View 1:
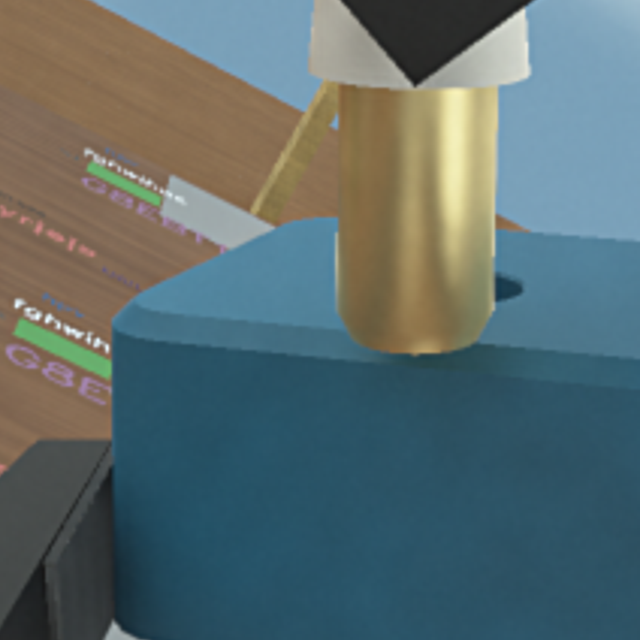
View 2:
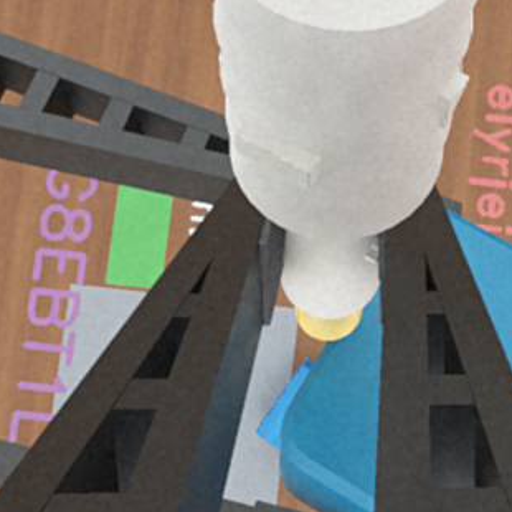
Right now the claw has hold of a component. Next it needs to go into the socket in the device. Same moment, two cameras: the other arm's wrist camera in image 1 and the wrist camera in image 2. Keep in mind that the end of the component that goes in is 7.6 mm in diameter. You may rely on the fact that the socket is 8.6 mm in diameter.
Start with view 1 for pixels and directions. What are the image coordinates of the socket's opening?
(445, 285)
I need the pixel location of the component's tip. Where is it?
(414, 334)
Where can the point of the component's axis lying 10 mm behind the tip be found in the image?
(418, 133)
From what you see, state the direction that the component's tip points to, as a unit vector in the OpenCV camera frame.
[-0.03, 0.98, 0.18]
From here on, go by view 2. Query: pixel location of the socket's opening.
(443, 349)
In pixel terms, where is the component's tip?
(328, 310)
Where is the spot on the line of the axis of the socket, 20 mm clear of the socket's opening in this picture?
(470, 287)
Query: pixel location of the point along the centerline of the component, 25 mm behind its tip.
(333, 222)
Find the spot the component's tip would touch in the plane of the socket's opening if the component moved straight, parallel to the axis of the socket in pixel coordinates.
(328, 313)
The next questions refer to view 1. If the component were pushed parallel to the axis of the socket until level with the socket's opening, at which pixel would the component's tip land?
(414, 351)
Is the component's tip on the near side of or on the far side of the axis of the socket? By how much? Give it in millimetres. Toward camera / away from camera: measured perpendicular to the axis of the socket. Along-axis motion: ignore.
13.6 mm to the near side
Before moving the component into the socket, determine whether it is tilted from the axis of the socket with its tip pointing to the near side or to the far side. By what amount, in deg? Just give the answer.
2° to the far side
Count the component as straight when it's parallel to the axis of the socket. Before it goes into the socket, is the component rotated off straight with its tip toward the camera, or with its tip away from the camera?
It's rotated with its tip away from the camera.
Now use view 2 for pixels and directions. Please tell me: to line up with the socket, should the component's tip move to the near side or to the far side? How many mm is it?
0.3 mm to the near side
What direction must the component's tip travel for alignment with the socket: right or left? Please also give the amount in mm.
13.7 mm right
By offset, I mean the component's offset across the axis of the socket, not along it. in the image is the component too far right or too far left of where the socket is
too far left
